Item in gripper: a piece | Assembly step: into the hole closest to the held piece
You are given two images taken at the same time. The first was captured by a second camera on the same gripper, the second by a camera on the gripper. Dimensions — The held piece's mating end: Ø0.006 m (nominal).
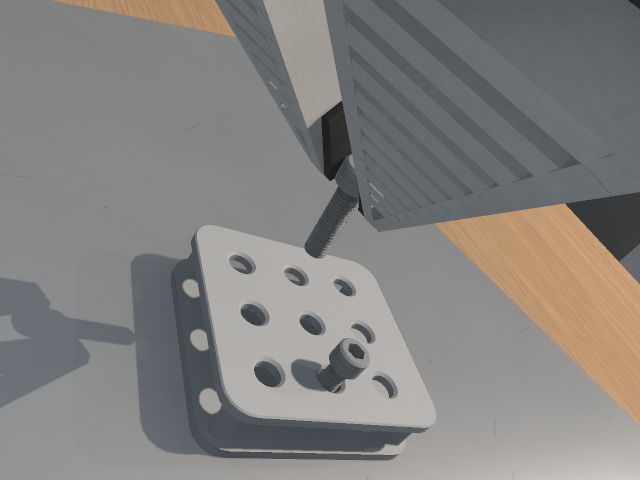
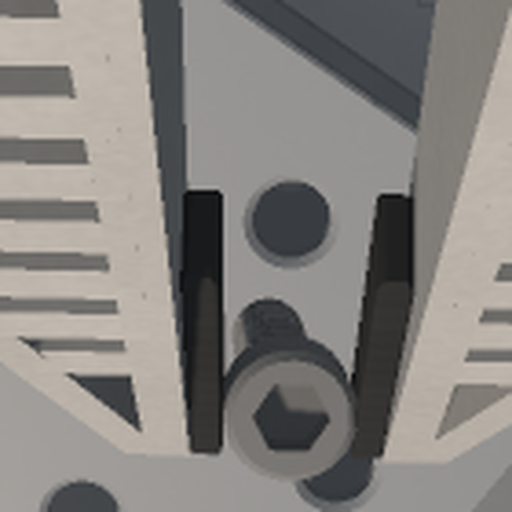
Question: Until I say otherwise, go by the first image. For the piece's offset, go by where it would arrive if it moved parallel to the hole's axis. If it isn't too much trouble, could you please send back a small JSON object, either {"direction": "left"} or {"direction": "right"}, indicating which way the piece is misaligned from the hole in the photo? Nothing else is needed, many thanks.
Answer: {"direction": "right"}
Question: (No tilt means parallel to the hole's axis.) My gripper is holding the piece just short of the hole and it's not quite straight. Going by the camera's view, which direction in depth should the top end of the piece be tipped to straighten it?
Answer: Away from the camera
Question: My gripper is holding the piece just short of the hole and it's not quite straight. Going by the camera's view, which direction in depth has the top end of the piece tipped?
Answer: Toward the camera
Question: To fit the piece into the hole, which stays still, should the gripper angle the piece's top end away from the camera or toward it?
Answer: Angle the top end 7 degrees away from the camera.
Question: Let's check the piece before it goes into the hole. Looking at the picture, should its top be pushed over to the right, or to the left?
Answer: Right
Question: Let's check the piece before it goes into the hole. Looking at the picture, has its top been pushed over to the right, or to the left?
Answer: Left
